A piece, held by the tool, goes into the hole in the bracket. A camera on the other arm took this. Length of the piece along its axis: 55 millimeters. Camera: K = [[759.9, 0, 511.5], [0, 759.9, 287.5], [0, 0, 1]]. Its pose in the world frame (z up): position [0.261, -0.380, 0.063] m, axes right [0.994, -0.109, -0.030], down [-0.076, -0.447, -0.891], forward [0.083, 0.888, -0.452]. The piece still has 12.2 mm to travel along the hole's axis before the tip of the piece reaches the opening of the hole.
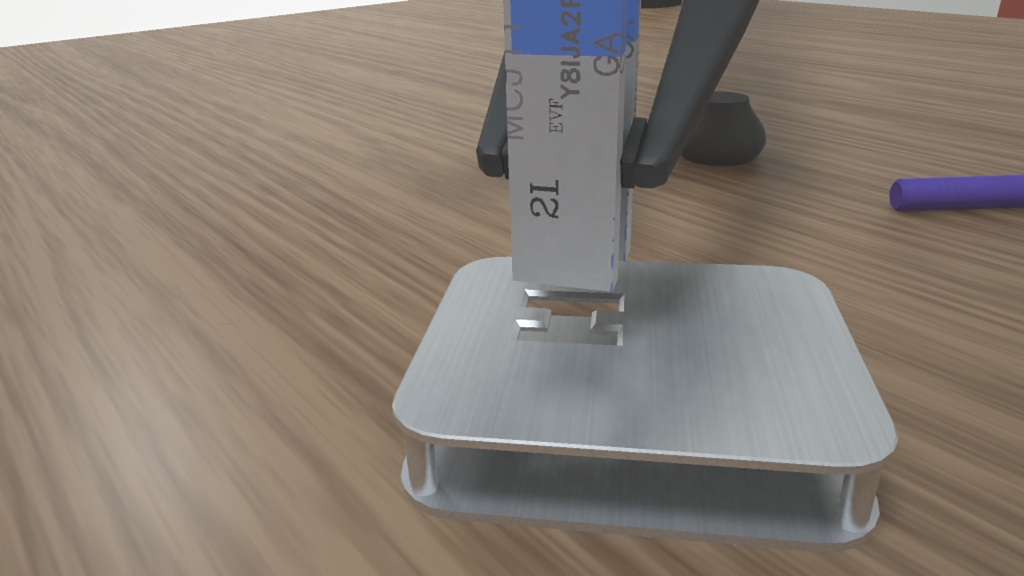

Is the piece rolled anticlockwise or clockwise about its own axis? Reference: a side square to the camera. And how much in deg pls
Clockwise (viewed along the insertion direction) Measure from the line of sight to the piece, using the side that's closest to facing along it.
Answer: 13.3° clockwise
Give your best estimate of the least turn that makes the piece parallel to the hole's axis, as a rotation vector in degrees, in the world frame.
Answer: [0, 0, 0]
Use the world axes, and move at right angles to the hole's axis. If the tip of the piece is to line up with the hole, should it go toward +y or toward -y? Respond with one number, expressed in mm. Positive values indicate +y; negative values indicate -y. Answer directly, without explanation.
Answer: 1.4
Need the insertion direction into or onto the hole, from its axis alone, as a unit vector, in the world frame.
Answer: [0.00, 0.00, -1.00]
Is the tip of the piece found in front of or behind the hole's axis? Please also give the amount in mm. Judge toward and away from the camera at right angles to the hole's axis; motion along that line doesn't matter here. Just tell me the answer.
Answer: 1.3 mm in front
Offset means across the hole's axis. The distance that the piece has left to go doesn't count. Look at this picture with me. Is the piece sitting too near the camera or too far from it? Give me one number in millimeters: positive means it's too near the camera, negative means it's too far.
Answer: +1.3 mm
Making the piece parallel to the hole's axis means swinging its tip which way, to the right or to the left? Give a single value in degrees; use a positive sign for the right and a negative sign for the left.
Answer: 0.0
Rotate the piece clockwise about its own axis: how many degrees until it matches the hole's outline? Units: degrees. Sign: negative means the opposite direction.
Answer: -9.0
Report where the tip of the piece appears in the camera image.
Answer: (573, 264)
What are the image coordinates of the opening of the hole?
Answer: (570, 315)
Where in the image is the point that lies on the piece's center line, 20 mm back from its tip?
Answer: (574, 167)
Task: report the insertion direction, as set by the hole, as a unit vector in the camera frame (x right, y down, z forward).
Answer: [0.03, 0.89, 0.45]
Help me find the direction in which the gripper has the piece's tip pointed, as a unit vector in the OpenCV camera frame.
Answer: [0.03, 0.89, 0.45]
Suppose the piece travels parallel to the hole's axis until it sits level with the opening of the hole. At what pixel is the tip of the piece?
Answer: (573, 318)
